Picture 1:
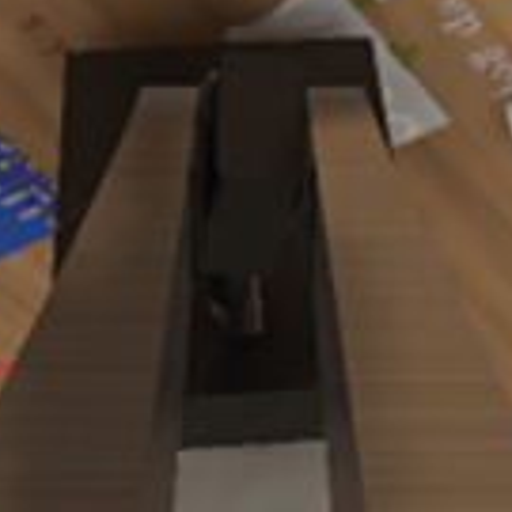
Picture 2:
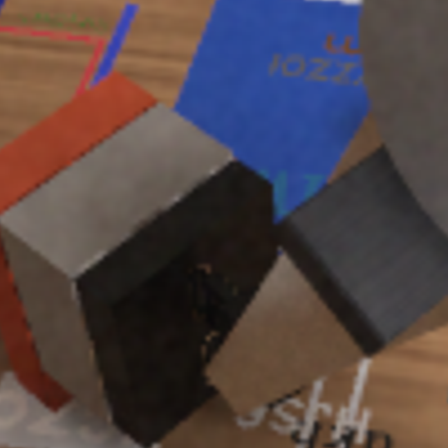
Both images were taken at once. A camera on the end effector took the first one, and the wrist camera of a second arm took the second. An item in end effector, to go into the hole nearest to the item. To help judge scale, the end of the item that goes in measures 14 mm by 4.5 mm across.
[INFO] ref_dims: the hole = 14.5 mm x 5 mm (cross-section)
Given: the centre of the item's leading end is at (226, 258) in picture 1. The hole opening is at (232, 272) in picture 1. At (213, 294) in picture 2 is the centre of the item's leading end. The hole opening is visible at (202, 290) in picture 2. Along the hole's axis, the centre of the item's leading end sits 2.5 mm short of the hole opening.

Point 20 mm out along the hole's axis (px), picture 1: (231, 166)
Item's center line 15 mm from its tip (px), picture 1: (245, 178)
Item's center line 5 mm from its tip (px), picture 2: (227, 309)
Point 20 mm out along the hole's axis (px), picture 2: (270, 340)
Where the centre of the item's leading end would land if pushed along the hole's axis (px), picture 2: (205, 288)
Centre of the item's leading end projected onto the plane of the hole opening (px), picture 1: (226, 271)
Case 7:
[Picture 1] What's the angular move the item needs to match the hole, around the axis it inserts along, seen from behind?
4 degrees counterclockwise
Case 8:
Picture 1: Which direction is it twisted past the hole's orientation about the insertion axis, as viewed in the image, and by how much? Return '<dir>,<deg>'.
clockwise,4
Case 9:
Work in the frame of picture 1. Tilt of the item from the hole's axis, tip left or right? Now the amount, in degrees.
9° left
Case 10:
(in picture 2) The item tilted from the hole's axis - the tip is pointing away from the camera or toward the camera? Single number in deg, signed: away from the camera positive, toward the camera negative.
4
